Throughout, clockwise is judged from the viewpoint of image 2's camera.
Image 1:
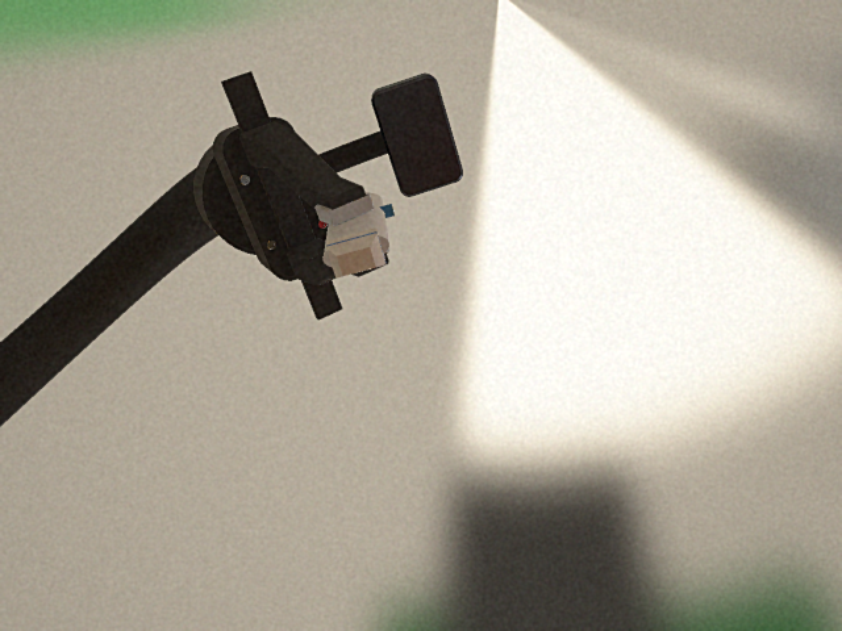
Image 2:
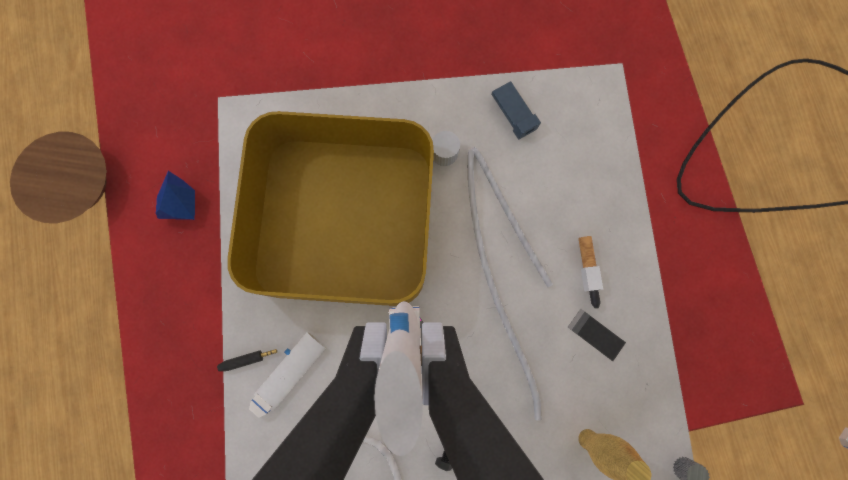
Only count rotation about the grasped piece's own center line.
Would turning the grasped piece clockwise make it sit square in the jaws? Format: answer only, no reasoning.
Yes

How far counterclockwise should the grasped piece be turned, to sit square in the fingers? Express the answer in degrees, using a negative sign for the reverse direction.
-3
